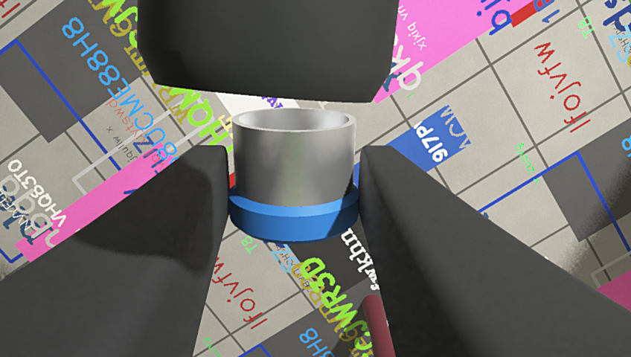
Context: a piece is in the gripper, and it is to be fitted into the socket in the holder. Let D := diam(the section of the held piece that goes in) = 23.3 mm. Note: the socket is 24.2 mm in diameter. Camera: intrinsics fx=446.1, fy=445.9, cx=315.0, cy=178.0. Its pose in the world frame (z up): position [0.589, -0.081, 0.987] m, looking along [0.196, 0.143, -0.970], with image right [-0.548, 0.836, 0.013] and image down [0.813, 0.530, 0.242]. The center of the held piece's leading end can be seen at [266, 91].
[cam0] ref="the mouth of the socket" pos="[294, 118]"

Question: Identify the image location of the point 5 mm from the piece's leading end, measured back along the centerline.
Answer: [269, 38]
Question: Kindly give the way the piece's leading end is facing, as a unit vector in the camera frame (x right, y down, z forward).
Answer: [-0.09, 0.97, 0.22]
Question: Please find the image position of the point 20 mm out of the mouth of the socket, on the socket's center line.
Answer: [294, 21]
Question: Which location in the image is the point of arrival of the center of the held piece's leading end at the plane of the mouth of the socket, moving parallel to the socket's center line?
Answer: [268, 215]
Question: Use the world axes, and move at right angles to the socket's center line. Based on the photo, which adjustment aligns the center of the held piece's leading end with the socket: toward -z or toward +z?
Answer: -z
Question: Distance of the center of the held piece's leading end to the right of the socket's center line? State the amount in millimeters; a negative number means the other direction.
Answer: -4
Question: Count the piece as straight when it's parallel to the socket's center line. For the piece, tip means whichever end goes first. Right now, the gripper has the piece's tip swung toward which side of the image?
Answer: Left
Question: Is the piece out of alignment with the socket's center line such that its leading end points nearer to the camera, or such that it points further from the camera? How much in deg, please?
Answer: nearer, 5.8°
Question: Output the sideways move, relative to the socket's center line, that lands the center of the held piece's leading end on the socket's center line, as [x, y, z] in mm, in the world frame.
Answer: [-4.3, -1.6, -53.4]
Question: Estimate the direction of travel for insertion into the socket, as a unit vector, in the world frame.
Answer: [0.84, 0.54, -0.08]
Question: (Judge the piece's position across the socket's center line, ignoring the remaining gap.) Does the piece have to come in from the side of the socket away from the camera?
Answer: No
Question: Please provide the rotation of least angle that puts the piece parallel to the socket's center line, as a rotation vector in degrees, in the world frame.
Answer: [-3, 5, 4]
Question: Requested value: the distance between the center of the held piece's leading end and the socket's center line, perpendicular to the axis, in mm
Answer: 54 mm
